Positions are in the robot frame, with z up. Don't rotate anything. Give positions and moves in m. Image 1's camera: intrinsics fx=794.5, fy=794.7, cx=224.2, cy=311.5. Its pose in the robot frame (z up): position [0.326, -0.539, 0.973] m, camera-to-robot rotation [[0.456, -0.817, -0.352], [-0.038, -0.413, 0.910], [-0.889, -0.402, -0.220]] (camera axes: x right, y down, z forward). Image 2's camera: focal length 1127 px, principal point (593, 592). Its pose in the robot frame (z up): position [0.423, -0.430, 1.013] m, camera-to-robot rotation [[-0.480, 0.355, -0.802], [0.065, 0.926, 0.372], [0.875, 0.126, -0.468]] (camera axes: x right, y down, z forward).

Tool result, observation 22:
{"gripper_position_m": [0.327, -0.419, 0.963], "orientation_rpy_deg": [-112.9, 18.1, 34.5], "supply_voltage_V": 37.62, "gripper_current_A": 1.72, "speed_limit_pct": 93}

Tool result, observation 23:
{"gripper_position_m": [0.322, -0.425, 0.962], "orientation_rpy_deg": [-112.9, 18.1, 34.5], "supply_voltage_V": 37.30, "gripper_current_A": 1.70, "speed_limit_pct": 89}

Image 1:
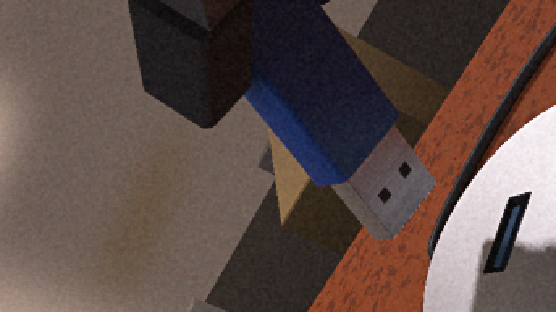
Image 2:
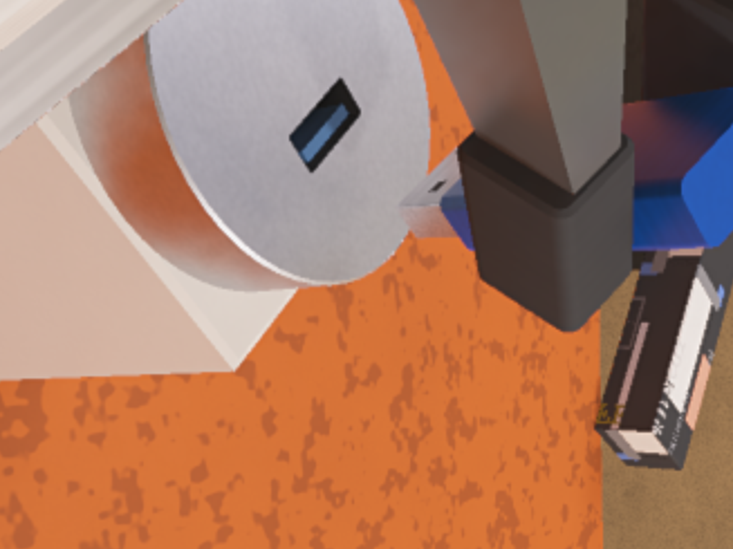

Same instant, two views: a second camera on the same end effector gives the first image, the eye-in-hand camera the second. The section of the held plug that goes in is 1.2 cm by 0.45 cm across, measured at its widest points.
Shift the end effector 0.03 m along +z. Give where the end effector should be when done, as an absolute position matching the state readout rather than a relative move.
[0.322, -0.425, 0.992]
